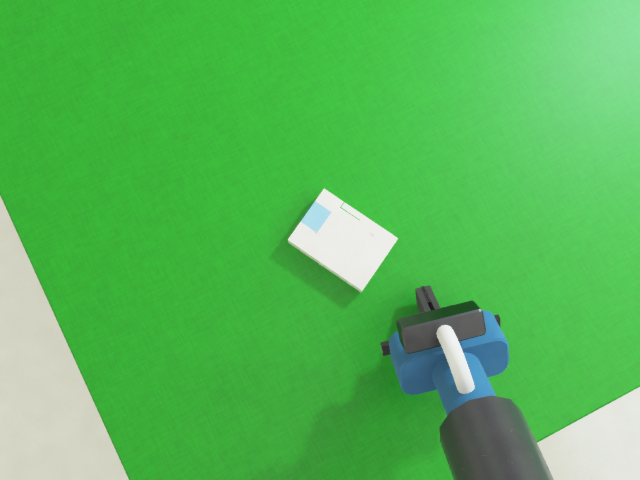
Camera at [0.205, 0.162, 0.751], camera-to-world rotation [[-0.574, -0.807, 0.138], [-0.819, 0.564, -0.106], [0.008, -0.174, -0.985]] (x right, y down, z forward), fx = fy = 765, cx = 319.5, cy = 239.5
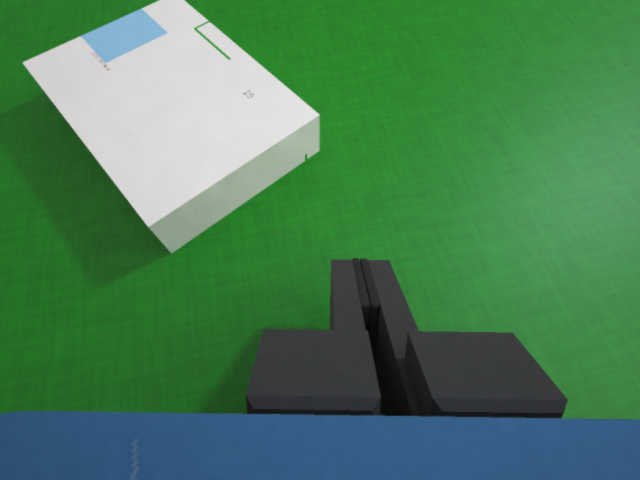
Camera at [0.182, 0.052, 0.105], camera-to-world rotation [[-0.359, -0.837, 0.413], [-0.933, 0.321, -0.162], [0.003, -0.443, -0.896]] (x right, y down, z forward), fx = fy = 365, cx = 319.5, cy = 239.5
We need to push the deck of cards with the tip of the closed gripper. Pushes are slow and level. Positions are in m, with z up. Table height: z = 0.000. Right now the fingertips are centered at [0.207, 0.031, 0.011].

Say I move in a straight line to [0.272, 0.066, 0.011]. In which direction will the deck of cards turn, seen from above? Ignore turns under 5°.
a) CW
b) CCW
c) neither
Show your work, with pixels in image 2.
The push goes from [357, 295] to [179, 154].
In image 2, it goes mostly left.
The center of mass is at [173, 107]. Projected to the push's height, it's at [172, 103].
The push's line passes below the center of mass.
Pushing left, below the center of mass, turns it clockwise.
Answer: a

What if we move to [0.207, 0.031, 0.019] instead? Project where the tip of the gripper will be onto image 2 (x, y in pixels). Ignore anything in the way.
[360, 285]

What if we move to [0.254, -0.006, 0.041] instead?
[425, 50]

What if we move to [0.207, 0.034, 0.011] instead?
[346, 300]

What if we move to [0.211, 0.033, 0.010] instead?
[345, 286]

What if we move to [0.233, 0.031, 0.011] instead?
[321, 216]
